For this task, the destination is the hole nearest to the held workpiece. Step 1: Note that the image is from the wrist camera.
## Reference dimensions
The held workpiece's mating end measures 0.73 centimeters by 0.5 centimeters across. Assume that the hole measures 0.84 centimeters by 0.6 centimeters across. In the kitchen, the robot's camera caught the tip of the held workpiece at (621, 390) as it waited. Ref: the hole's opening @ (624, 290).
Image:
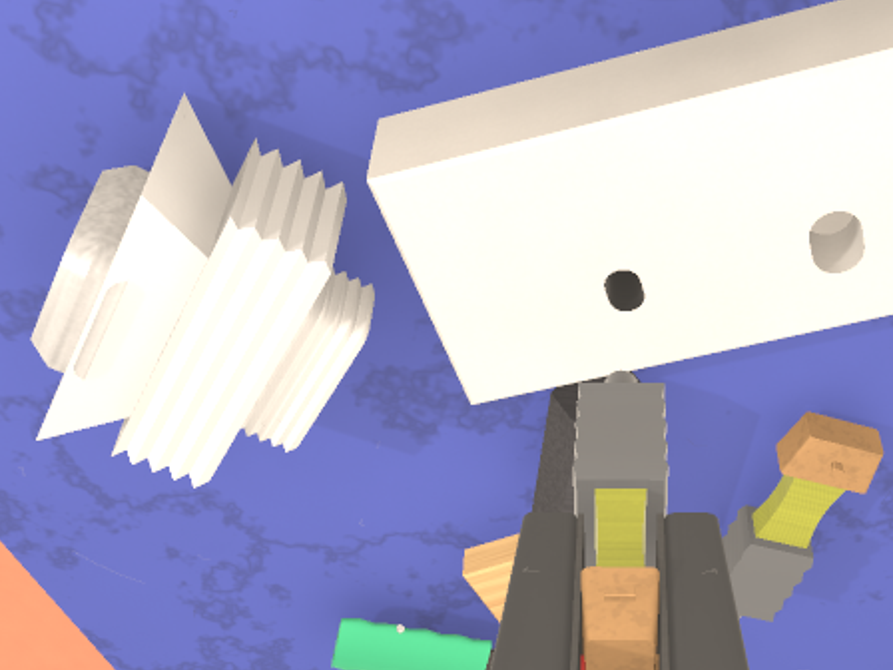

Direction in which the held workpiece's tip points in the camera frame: [0.00, -0.63, 0.78]
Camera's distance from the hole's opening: 20.4 cm
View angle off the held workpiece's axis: 32°
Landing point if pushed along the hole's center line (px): (617, 300)
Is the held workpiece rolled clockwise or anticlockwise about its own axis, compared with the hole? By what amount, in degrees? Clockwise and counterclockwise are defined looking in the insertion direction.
Clockwise, 15°
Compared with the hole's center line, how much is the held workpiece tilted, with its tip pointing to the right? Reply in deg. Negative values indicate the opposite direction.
1
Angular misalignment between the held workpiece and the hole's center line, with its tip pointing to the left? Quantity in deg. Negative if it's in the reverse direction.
-1
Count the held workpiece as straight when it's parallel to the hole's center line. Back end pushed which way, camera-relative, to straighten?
Away from the camera.
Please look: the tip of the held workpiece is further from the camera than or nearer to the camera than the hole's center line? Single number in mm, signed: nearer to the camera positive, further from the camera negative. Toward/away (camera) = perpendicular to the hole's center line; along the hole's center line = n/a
-1.7
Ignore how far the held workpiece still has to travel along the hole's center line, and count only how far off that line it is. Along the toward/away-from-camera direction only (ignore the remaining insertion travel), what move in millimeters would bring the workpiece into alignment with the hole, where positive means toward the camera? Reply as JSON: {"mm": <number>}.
{"mm": 1.7}
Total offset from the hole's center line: 2.1 mm
